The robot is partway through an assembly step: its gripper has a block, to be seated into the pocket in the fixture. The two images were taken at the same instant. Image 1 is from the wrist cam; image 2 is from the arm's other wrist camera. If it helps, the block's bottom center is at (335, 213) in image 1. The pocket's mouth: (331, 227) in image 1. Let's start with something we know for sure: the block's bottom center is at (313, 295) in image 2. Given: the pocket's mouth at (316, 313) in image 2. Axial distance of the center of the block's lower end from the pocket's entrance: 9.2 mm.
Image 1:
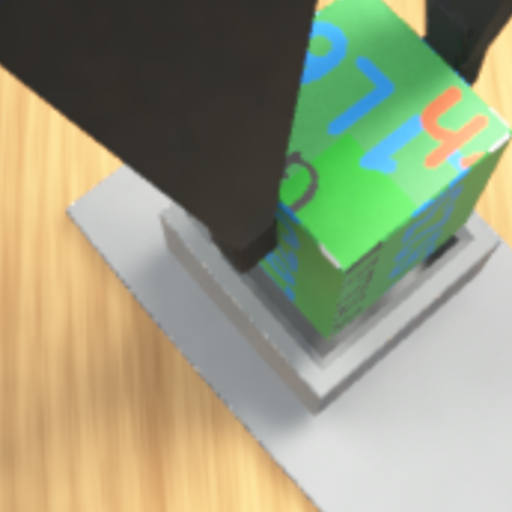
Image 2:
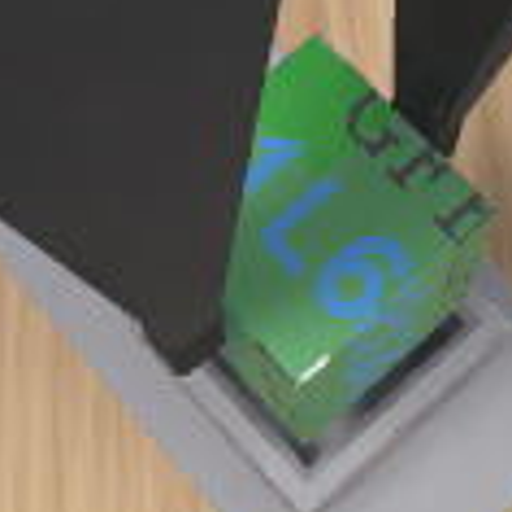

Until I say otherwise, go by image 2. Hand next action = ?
It's lined up and straight, so slide it straight in.
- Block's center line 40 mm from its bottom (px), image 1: (353, 121)
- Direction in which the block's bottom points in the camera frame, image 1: [-0.15, 0.38, 0.91]
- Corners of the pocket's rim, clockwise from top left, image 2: (163, 306), (324, 172), (467, 320), (307, 467)
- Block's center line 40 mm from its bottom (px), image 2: (307, 204)
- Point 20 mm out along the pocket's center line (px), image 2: (313, 276)
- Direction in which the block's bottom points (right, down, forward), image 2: [-0.05, 0.32, 0.95]
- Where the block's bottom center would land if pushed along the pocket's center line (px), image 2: (314, 311)
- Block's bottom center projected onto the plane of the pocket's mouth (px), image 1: (332, 229)
